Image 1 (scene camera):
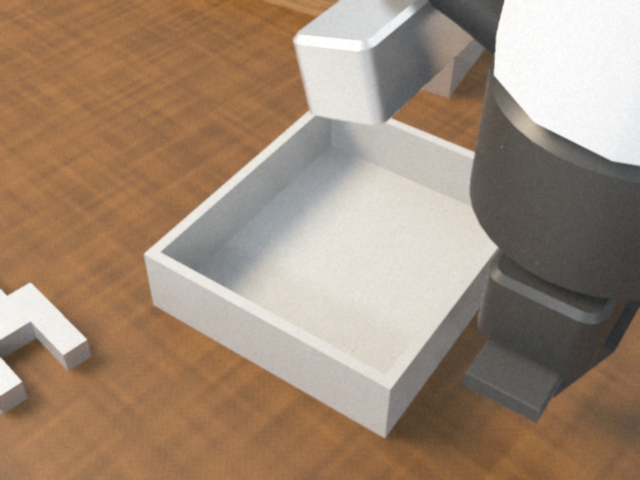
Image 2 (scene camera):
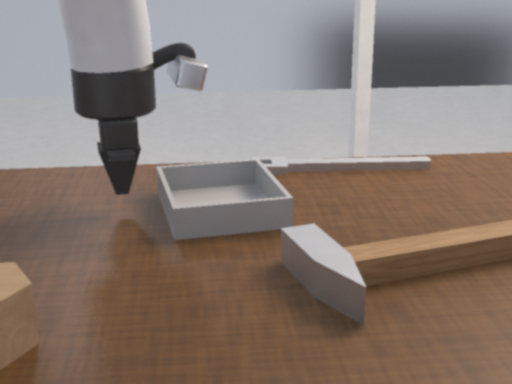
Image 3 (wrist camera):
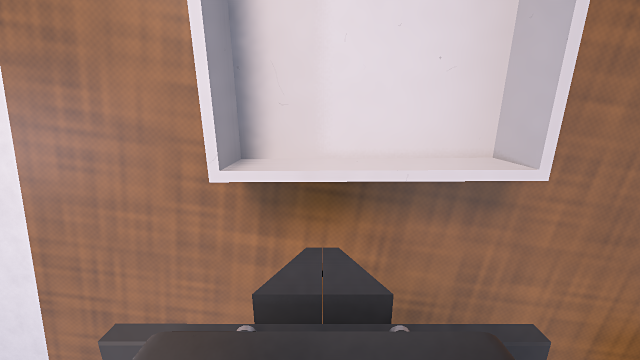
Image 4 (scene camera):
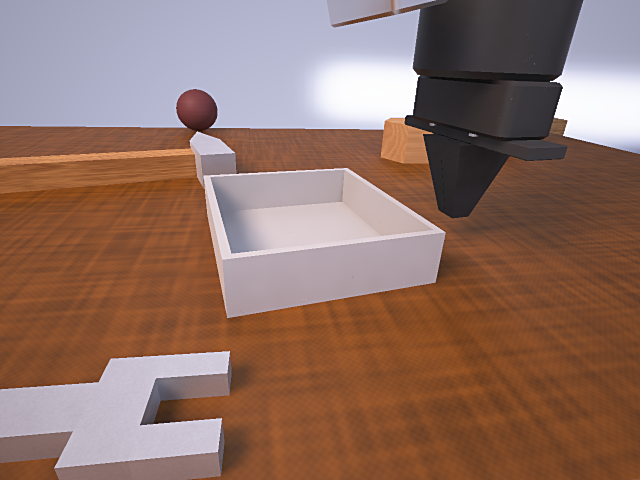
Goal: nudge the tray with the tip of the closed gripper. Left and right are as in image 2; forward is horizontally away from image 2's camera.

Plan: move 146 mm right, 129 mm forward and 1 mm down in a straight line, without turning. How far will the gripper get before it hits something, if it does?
About 33 mm
